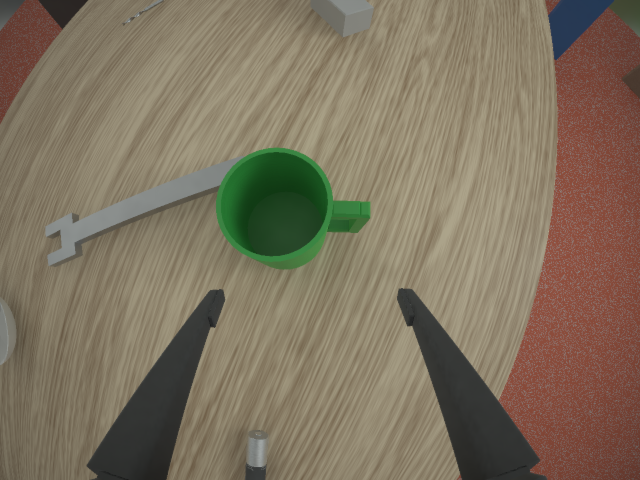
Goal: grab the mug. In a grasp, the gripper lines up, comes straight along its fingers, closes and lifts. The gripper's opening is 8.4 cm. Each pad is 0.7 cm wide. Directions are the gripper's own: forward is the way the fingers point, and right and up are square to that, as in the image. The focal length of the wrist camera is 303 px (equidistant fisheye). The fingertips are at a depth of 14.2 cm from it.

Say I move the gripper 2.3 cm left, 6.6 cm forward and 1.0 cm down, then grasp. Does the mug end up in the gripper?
No

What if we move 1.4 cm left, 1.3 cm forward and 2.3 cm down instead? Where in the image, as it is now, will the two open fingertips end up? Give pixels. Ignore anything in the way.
(212, 312) and (360, 313)

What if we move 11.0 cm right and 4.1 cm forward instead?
(421, 252) and (524, 250)

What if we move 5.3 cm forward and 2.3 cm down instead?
(248, 274) and (373, 274)

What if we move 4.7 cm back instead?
(197, 369) and (425, 367)
